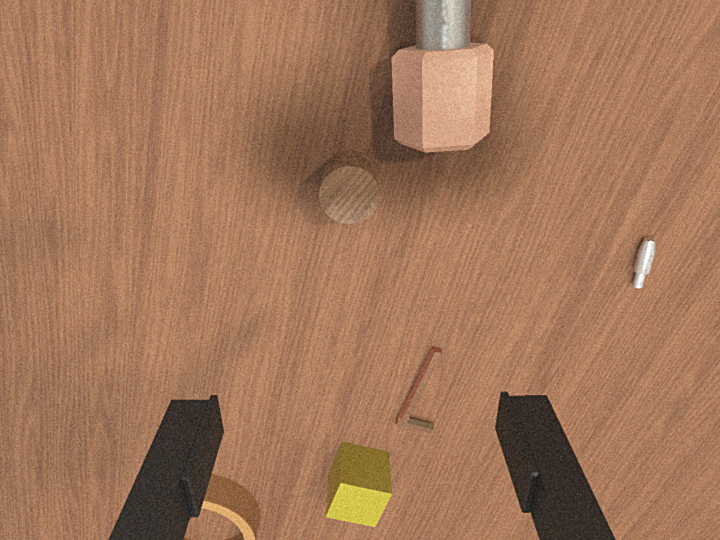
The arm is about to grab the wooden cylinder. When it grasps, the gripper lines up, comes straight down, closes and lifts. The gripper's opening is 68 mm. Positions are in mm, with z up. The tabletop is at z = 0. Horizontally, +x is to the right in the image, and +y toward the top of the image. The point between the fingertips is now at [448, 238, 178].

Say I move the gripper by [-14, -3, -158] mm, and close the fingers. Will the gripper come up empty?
No.
